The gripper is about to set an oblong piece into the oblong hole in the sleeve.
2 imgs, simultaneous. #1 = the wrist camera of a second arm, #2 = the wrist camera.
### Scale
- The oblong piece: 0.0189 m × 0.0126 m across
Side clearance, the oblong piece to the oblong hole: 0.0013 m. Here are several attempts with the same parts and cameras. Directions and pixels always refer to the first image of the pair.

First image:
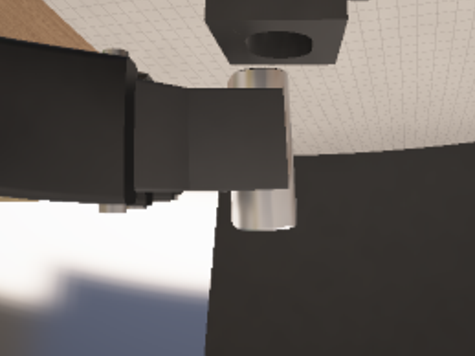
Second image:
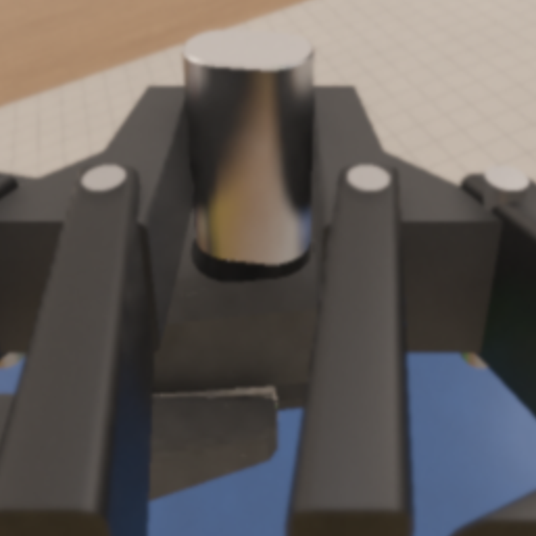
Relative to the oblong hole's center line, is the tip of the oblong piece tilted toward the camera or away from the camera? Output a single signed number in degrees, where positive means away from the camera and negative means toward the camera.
0

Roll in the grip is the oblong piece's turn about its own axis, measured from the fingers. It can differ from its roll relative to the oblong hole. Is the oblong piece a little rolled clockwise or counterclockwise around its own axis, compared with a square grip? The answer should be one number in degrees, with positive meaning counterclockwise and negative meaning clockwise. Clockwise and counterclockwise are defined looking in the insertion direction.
-9

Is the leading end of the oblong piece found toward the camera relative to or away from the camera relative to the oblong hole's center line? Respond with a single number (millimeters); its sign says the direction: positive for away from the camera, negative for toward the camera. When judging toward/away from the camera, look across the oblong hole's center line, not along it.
0.2

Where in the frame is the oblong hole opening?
(279, 46)

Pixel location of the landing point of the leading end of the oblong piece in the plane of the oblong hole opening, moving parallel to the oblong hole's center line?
(257, 46)

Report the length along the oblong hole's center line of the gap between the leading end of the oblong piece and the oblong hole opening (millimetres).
7.5 mm

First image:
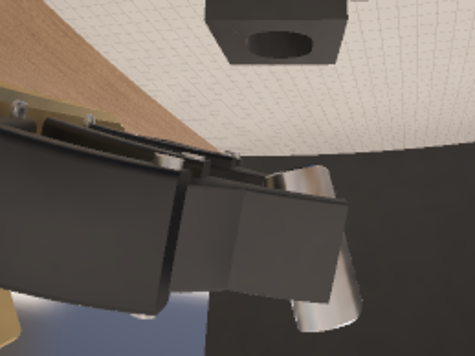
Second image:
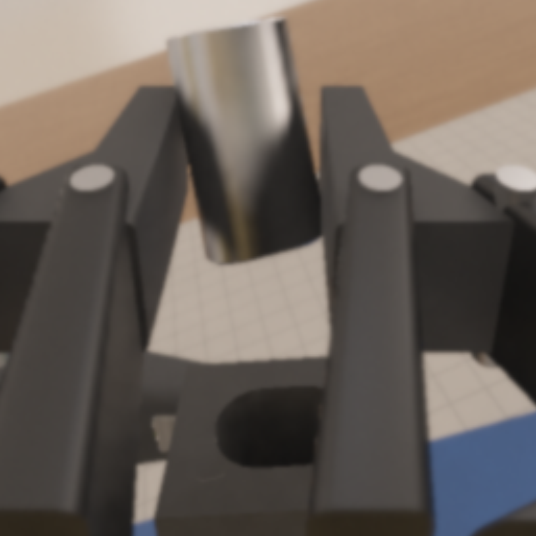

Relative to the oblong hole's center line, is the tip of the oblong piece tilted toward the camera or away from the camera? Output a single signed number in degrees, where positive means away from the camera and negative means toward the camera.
7

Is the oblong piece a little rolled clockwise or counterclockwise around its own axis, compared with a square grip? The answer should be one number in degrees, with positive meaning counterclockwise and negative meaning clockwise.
14

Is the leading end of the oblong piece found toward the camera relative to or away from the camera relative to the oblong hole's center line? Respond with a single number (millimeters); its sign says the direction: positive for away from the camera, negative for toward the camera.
-0.2

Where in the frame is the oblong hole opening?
(279, 46)

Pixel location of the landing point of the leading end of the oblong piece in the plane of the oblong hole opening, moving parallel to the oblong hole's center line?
(296, 46)

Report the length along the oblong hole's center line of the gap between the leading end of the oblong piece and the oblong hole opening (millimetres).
29.2 mm

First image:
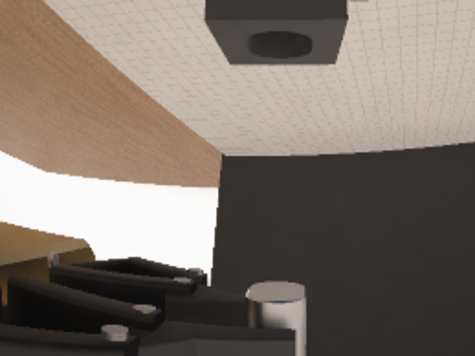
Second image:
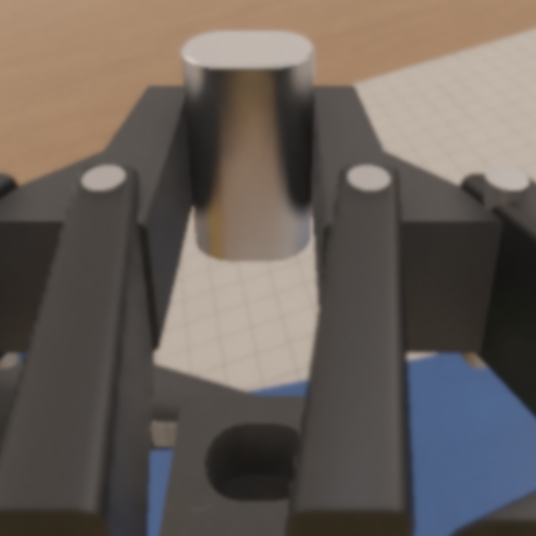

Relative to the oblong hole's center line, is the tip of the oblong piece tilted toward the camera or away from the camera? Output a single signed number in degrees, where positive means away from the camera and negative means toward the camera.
0

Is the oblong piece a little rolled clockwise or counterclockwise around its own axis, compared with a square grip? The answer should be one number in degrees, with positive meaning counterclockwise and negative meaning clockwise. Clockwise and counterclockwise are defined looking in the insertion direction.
0

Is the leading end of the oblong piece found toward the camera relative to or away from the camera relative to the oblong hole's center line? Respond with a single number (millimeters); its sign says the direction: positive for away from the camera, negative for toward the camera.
0.0

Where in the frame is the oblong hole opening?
(279, 46)

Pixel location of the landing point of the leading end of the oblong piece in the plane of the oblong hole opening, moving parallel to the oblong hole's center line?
(279, 46)

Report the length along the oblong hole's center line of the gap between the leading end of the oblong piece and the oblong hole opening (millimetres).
55.9 mm
